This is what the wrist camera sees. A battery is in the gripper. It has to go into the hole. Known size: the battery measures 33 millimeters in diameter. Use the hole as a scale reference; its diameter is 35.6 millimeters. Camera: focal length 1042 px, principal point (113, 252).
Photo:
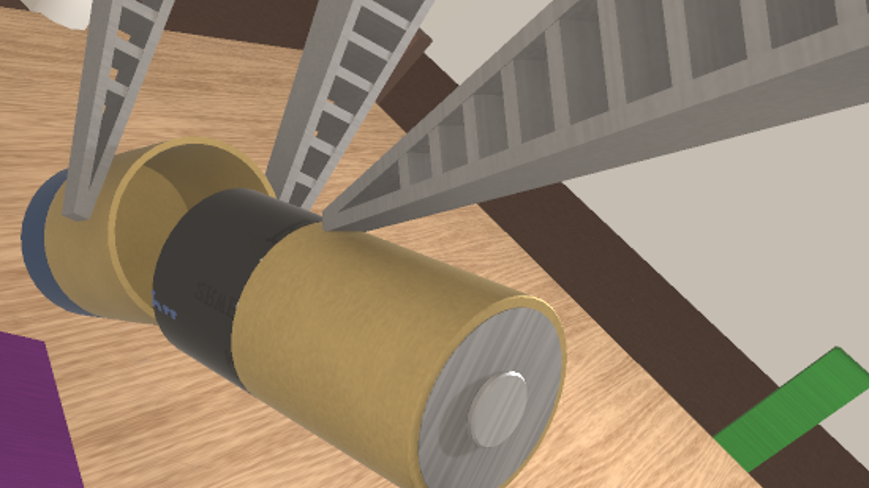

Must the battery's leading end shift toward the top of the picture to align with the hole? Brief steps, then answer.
Tip at (223, 273), hole at (198, 233)
Gap along the axis ≈ 12.2 mm
Pushed straight in, it lands at (195, 272)
Its miss has a component of 39.5 px toward the bottom of the picture
Scale that way ≈ 5.06 px/mm
Offset = 39.5 / 5.06 = 7.8 mm
Final answer: yes
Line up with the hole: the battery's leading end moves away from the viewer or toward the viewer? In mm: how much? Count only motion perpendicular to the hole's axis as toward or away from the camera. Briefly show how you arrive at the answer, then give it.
Tip at (223, 273), hole at (198, 233)
Gap along the axis ≈ 12.2 mm
Pushed straight in, it lands at (195, 272)
Its miss has a component of 4.0 px toward the viewer
Scale that way ≈ 4.57 px/mm
Offset = 4.0 / 4.57 = 0.9 mm
Final answer: away, 0.9 mm
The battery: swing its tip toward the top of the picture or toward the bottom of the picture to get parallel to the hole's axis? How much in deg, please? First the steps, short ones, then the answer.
Tip at (223, 273)
50 mm back along its center line: (432, 377)
If it were straight, that would be at (386, 276)
The difference has a component of 105.1 px toward the bottom of the picture
At about 6.89 px/mm, that's 105.1 / 6.89 = 15.3 mm
Its tail end leans asin(15.3 / 50) = 18° that way, so its tip points toward the top of the picture
Final answer: down, 18 deg
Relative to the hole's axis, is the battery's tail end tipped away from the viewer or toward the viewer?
away
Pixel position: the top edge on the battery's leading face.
(239, 187)
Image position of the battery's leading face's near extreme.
(151, 281)
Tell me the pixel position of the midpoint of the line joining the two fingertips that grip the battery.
(354, 361)
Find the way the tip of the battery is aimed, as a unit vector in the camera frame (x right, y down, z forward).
[-0.54, -0.29, 0.79]
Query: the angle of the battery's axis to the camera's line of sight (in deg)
43 deg
